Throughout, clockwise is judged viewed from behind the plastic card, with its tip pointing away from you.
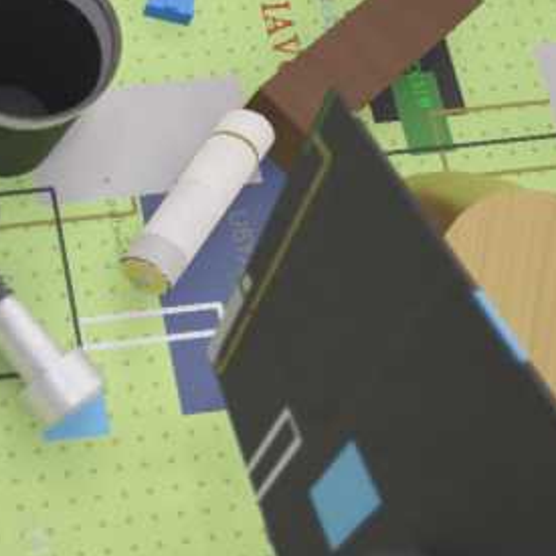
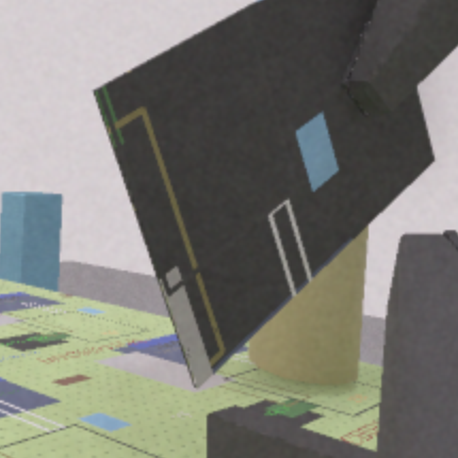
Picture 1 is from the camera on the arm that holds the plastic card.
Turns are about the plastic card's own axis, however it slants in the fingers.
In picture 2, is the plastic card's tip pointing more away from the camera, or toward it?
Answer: Toward
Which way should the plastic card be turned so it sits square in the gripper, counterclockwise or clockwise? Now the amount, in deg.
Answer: 1° counterclockwise
